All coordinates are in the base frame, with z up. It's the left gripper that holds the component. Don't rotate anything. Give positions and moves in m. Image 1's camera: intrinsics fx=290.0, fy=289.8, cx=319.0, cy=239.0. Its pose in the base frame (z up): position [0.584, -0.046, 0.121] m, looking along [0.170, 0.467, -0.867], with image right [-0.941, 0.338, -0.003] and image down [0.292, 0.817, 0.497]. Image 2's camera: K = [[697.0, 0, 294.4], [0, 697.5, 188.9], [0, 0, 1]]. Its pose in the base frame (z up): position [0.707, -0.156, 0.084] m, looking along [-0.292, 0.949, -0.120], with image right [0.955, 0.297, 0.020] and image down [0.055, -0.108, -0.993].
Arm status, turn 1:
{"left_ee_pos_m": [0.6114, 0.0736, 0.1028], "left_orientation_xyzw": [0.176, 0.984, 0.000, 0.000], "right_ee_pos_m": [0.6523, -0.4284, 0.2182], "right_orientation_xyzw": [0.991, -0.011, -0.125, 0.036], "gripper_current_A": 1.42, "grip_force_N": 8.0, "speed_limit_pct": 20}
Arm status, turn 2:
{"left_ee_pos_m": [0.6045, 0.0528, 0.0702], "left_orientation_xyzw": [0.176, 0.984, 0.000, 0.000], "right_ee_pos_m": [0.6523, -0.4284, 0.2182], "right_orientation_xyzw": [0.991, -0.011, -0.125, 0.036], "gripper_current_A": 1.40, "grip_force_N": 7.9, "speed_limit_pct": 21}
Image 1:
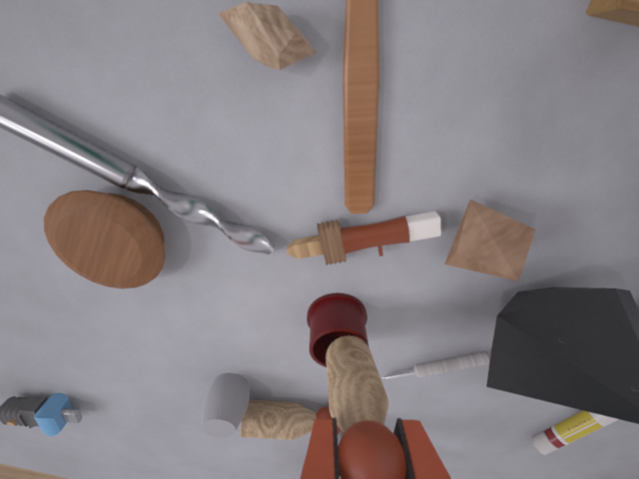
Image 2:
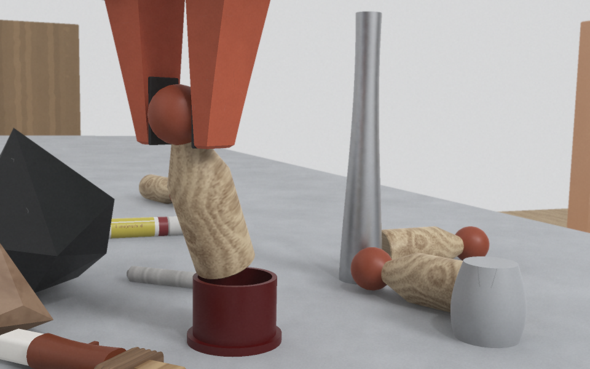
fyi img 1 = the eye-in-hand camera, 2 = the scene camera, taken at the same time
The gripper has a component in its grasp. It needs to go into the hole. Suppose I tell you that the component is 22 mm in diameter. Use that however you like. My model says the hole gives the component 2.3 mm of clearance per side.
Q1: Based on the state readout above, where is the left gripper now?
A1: [0.6045, 0.0528, 0.0702]
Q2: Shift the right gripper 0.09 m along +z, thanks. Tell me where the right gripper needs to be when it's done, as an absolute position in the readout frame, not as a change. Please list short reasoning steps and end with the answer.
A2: Now at [0.6523, -0.4284, 0.2182]
Move by [0.0000, 0.0000, 0.0900]
x: 0.6523 + 0.0000 = 0.6523
y: -0.4284 + 0.0000 = -0.4284
z: 0.2182 + 0.0900 = 0.3082
Answer: [0.6523, -0.4284, 0.3082]
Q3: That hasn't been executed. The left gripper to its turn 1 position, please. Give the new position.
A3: [0.6114, 0.0736, 0.1028]
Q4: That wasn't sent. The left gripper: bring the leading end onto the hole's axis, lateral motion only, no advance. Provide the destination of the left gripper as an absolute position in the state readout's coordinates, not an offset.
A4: [0.6087, 0.0515, 0.0702]
